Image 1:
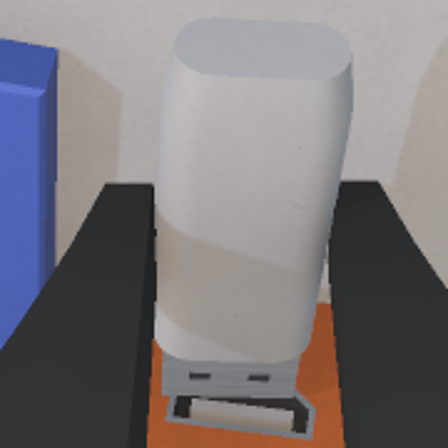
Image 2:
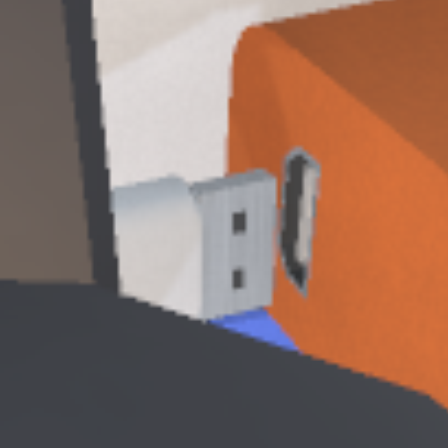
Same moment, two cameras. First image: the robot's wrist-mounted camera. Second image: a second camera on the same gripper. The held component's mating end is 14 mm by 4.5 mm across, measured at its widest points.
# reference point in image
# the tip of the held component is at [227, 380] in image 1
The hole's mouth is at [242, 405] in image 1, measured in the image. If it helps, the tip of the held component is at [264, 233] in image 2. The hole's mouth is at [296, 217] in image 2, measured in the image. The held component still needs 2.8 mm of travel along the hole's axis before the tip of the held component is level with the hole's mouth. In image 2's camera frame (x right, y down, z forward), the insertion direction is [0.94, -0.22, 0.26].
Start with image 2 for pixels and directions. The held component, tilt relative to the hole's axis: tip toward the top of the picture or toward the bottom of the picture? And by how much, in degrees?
down, 1°

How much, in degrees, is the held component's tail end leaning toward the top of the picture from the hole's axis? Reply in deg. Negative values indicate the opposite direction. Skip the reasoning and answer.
+1

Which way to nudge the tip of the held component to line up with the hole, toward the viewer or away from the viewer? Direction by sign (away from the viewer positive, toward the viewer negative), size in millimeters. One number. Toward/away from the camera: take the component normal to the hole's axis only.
-2.1

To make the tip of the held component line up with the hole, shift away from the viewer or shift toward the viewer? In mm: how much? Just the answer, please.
toward, 2.1 mm

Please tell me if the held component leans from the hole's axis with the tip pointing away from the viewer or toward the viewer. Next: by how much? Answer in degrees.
away, 2°

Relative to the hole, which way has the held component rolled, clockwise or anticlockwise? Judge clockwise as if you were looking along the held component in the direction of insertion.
anticlockwise

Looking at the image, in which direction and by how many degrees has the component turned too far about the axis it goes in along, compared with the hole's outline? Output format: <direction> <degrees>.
counterclockwise 8
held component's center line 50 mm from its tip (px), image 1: [262, 53]
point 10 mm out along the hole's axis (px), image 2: [207, 239]
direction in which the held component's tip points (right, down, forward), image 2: [0.93, -0.19, 0.30]
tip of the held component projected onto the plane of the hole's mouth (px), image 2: [289, 227]
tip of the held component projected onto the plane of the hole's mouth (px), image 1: [226, 394]
